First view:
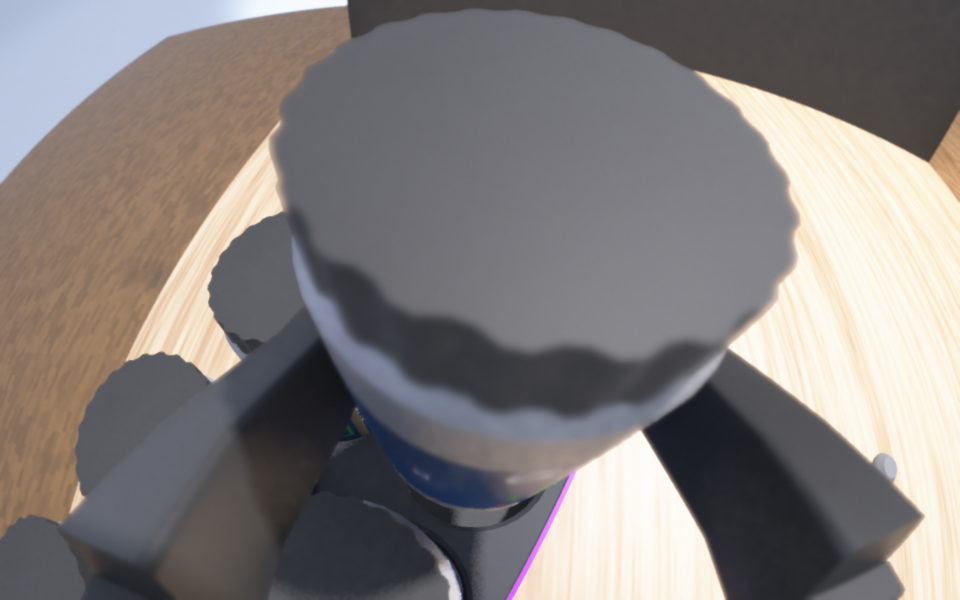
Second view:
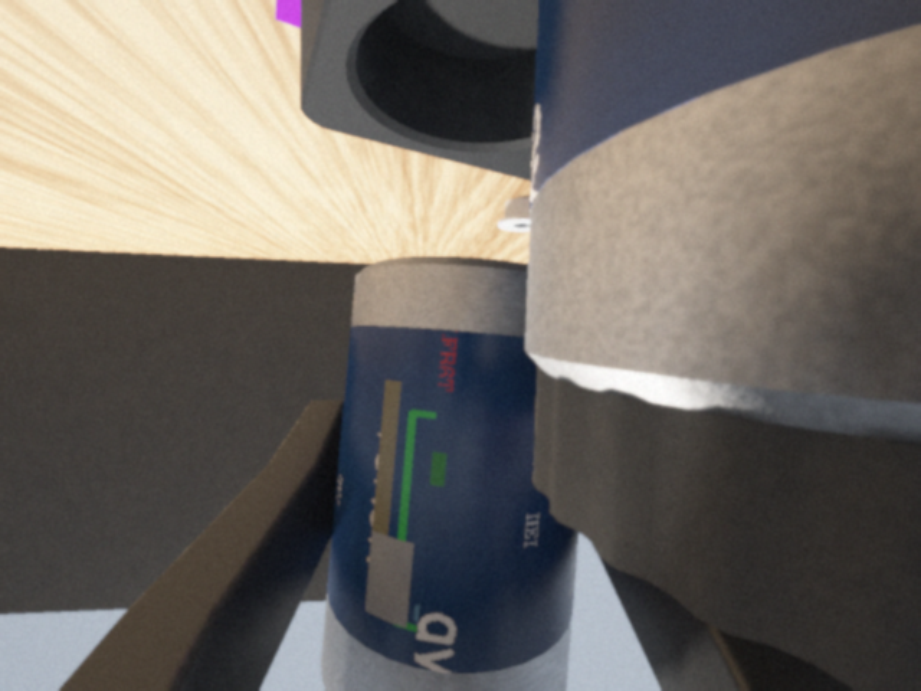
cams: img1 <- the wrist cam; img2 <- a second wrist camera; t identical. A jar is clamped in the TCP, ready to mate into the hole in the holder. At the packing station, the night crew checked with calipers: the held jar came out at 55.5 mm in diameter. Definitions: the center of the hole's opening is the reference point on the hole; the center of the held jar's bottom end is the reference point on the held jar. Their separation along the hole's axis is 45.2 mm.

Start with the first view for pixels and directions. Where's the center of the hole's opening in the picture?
[473, 452]
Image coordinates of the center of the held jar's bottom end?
[476, 417]
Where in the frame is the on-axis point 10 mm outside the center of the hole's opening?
[474, 444]
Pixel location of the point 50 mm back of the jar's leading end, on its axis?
[497, 339]
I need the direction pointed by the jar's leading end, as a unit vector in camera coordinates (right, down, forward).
[-0.08, 0.53, 0.84]
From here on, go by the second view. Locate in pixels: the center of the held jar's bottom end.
[475, 284]
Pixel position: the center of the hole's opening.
[481, 95]
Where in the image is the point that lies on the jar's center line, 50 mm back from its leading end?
[458, 493]
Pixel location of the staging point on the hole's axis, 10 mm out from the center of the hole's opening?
[480, 138]
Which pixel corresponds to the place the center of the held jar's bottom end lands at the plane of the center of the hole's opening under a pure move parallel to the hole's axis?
[482, 89]
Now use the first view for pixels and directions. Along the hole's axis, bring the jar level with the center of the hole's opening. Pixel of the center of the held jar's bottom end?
[473, 458]
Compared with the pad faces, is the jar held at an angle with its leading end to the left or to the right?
left
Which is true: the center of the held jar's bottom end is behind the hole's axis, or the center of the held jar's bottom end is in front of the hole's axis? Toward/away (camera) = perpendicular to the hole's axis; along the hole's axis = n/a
in front
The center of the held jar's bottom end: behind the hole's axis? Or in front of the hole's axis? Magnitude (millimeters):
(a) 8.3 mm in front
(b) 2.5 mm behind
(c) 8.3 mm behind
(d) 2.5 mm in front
d
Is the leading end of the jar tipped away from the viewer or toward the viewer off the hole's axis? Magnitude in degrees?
away, 4 degrees
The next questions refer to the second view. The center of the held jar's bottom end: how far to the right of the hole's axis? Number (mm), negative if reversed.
0.1
